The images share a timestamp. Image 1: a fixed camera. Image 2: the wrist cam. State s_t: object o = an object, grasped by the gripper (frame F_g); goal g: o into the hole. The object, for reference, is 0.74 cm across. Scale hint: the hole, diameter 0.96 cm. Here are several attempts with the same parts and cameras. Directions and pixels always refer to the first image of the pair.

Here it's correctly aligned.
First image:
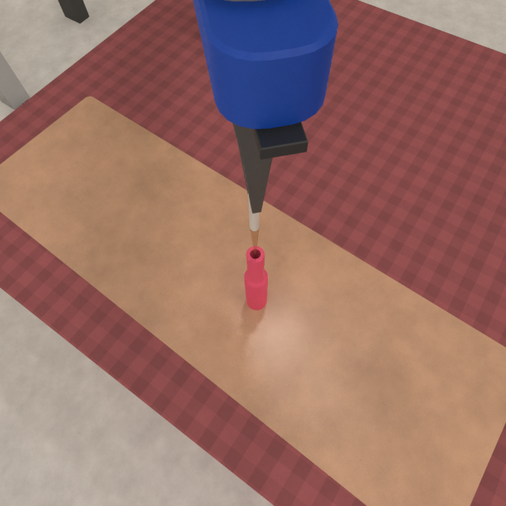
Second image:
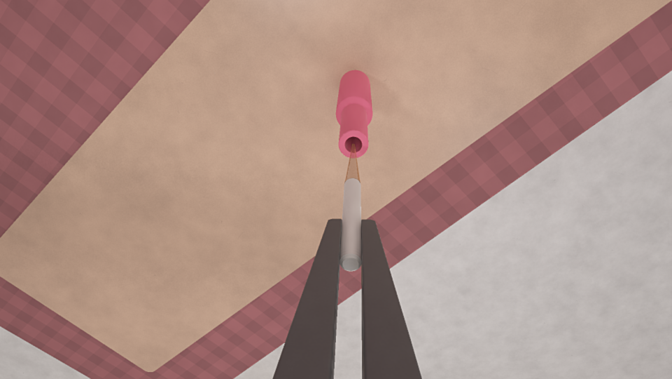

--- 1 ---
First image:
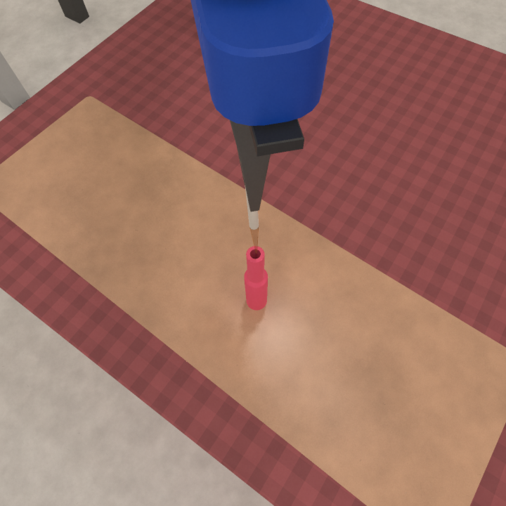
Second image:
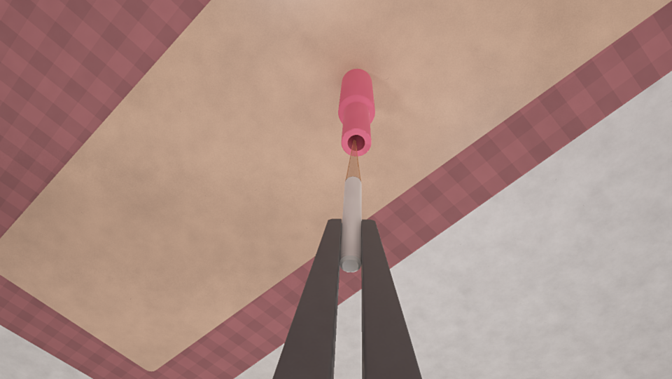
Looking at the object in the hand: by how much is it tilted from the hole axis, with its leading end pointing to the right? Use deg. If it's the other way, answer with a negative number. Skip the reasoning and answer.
2

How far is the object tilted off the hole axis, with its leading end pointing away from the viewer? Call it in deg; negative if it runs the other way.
0

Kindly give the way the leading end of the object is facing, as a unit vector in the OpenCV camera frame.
[0.05, 0.45, 0.89]

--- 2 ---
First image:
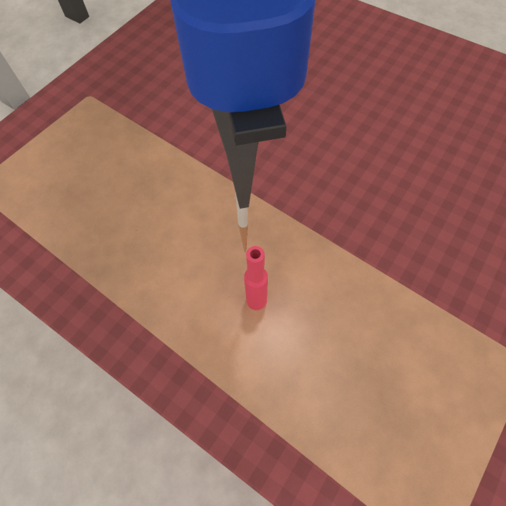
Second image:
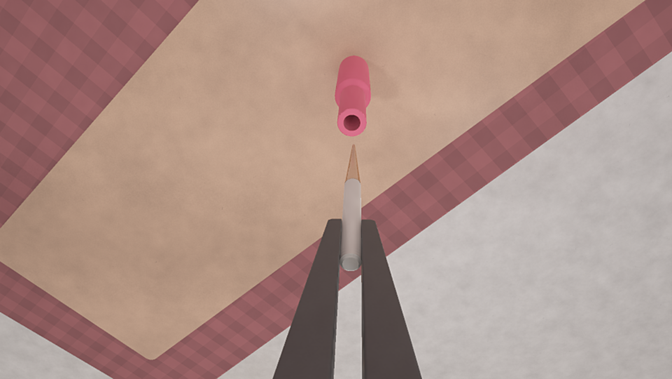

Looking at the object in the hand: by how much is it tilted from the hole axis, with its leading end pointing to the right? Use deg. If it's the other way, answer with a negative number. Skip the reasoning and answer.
0

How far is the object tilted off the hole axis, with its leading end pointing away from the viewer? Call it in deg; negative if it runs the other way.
0

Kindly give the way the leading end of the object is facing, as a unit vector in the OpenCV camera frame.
[0.01, 0.45, 0.89]

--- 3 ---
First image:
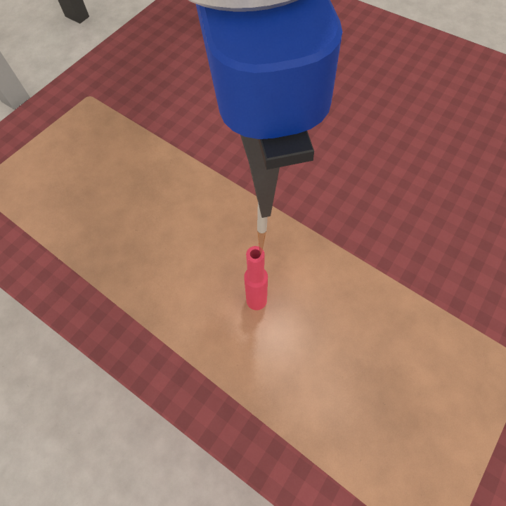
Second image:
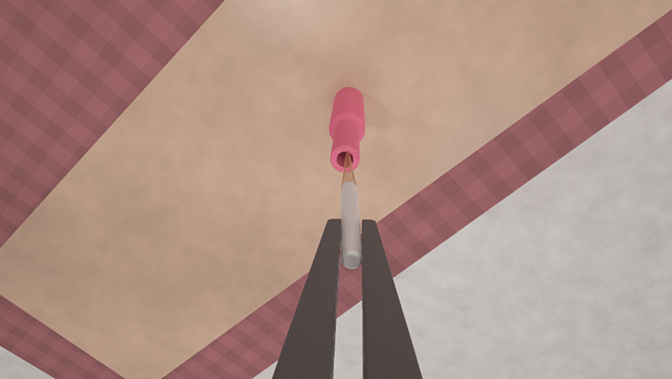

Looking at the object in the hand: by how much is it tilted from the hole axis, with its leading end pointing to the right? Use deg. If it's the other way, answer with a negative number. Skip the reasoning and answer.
-1

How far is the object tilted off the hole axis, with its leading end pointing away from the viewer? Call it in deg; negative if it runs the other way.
2

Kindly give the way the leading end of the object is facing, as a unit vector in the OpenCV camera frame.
[0.00, 0.42, 0.91]

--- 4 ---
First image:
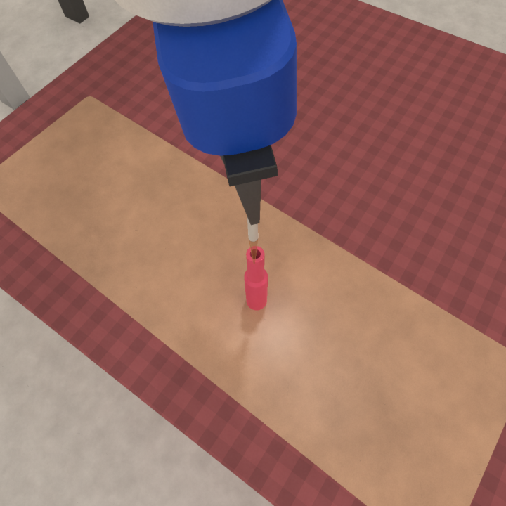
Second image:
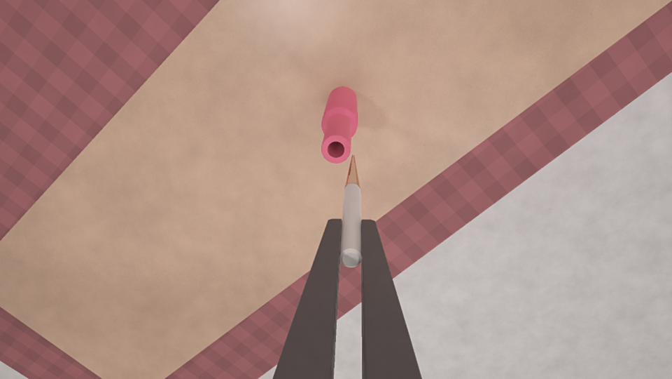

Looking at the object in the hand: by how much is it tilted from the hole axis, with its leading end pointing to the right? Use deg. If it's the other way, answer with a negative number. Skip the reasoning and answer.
0

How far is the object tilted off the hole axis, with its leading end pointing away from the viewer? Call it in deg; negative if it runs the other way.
0

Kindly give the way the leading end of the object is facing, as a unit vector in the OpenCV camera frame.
[0.02, 0.45, 0.89]
